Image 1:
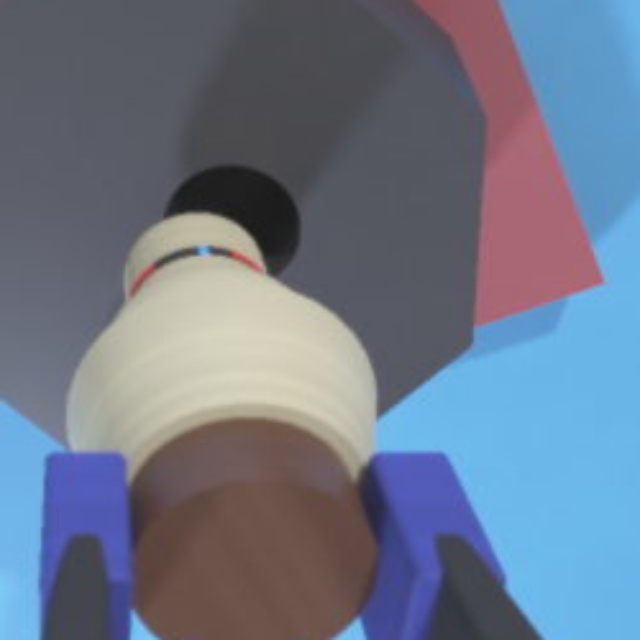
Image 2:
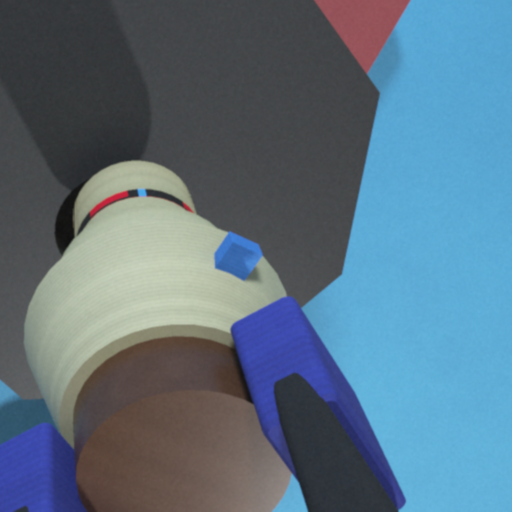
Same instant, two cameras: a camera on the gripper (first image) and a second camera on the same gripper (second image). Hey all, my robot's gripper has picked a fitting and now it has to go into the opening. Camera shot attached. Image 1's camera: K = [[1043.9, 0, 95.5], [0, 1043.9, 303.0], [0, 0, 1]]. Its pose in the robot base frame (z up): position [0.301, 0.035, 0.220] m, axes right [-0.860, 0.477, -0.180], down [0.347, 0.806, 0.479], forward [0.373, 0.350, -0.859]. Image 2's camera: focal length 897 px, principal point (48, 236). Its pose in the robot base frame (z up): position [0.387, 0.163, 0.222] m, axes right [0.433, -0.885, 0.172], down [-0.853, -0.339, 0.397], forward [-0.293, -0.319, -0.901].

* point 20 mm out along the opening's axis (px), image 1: (221, 286)
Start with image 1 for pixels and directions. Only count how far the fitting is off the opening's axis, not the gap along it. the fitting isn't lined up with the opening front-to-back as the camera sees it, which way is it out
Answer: back, away from the camera
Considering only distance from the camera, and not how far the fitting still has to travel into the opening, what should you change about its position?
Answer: Move it closer to the camera
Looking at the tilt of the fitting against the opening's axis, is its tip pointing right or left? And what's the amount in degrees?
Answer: 11° left
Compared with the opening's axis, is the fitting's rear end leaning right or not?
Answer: yes
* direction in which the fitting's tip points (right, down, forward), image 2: [-0.01, -0.49, 0.87]
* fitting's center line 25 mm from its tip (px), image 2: (146, 285)
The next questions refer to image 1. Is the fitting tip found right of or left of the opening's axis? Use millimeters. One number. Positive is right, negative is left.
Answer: -4.7
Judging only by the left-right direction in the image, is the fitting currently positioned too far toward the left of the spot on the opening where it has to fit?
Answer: Yes
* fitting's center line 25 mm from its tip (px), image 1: (209, 358)
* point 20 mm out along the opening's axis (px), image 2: (137, 270)
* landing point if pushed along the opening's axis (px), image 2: (121, 195)
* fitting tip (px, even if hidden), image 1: (193, 273)
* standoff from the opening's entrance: 8.8 mm
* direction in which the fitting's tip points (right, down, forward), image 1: [-0.01, -0.49, 0.87]
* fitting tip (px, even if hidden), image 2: (132, 212)
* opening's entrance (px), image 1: (231, 229)
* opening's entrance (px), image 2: (110, 226)
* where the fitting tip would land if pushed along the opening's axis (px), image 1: (198, 250)
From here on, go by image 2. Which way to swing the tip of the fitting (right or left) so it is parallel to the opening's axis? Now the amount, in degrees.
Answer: 9° left
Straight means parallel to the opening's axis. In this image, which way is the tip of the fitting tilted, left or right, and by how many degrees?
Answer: Right, 9 degrees
